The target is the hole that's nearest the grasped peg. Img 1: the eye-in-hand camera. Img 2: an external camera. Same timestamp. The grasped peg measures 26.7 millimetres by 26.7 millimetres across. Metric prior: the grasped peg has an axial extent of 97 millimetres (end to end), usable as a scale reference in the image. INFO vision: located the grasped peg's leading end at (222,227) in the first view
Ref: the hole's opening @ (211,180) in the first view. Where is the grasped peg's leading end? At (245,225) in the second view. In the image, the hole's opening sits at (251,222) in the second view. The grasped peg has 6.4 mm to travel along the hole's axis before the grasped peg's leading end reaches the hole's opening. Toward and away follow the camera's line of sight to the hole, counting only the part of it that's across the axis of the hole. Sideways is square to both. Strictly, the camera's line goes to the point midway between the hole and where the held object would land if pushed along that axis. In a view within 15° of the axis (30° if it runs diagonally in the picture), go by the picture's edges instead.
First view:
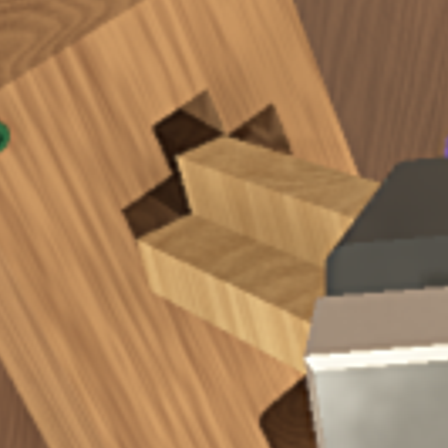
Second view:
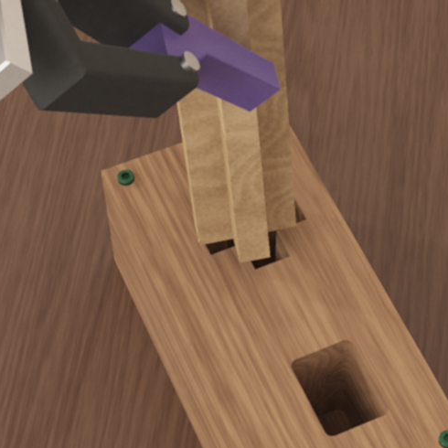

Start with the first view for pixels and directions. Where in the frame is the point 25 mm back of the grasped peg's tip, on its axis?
(303,260)
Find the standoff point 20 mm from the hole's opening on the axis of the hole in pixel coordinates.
(281,224)
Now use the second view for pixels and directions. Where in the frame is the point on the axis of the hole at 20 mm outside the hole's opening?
(251,181)
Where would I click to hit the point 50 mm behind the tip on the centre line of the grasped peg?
(230,84)
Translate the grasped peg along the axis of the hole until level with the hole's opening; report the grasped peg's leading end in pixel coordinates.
(245,237)
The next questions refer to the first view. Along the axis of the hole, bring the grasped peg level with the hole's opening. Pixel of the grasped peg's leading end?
(201,212)
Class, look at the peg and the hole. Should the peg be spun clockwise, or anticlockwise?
anticlockwise
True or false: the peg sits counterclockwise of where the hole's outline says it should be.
False.
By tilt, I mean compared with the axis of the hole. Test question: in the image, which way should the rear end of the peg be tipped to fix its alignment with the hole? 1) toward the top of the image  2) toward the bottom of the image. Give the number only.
2
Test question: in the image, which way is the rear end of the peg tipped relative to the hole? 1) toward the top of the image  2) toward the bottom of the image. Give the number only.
1
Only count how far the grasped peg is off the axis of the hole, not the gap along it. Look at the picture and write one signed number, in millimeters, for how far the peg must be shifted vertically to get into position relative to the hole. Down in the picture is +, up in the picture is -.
-4.9 mm
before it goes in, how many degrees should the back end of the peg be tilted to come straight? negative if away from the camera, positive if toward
-9.9°
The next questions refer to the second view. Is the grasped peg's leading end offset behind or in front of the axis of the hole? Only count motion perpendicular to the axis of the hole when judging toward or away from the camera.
in front
